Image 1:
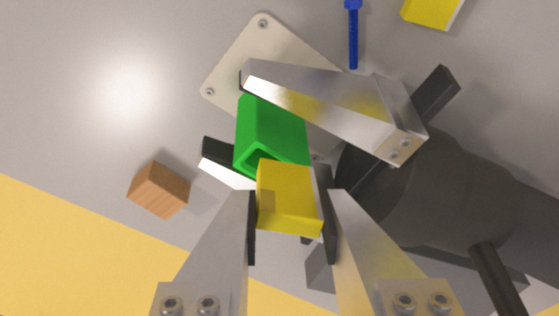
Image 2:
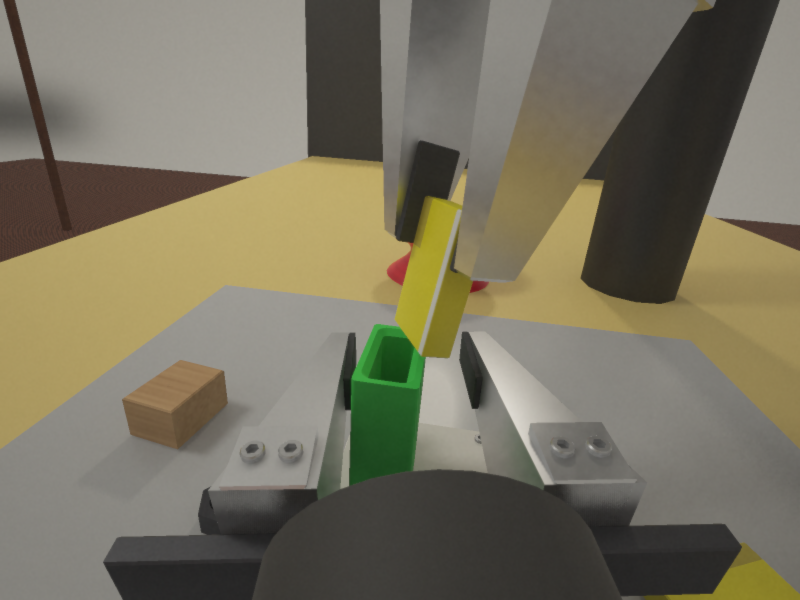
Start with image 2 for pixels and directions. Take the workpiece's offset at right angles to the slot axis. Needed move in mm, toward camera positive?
-1 mm
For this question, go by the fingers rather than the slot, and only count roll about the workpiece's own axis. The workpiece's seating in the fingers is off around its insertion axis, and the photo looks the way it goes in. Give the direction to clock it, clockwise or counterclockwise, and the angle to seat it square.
counterclockwise, 12°
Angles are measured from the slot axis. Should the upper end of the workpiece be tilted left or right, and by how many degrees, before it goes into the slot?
Left, 9 degrees
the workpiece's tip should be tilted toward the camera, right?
no
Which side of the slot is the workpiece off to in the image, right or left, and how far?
Right, 7 mm
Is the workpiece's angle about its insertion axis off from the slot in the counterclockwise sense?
Yes.
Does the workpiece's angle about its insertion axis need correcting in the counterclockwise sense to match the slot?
No.
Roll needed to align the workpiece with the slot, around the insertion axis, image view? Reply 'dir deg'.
cw 26
